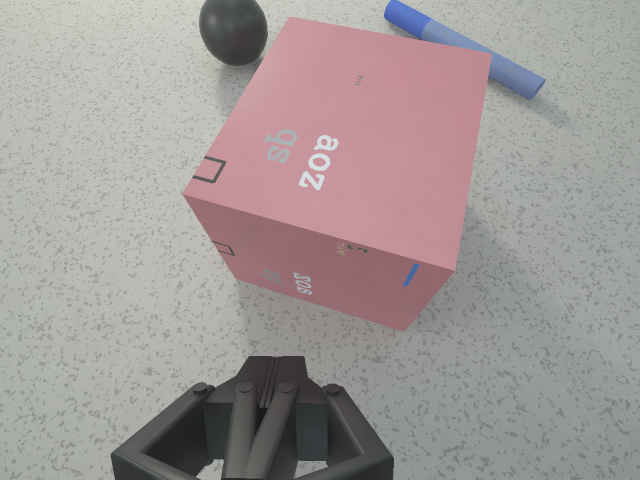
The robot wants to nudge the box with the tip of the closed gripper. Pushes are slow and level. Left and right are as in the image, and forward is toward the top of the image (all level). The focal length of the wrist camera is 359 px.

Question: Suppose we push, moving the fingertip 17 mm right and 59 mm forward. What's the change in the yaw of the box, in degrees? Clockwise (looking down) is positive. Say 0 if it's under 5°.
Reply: 0
